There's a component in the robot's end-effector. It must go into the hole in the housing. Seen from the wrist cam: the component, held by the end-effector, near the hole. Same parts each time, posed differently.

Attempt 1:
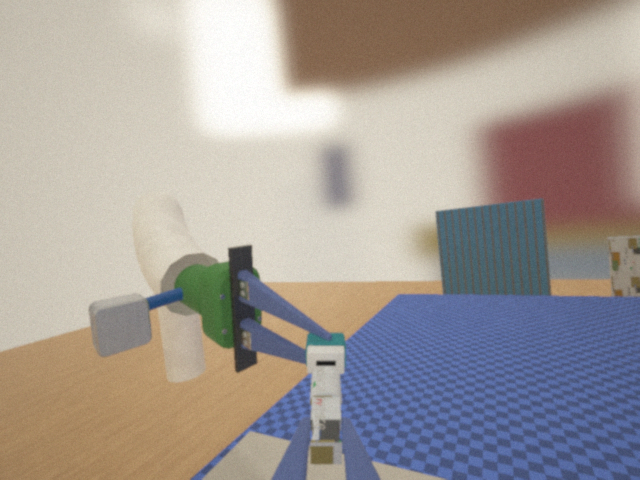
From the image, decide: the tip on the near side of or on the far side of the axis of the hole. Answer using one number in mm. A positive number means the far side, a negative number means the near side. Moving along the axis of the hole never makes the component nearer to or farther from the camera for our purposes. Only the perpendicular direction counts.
0
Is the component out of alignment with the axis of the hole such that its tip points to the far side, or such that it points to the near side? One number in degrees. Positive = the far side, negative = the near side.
0
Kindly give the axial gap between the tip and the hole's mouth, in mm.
6

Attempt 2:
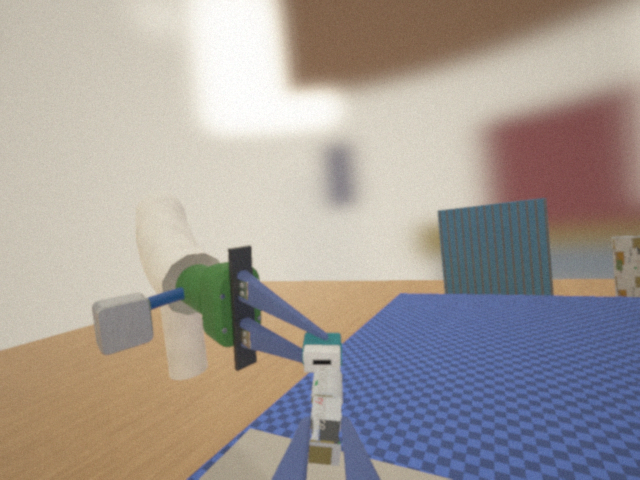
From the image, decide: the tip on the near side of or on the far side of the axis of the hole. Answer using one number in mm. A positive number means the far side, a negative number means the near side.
-3
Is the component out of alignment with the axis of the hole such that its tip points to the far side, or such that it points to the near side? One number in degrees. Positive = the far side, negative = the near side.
-1
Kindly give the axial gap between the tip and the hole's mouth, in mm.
10
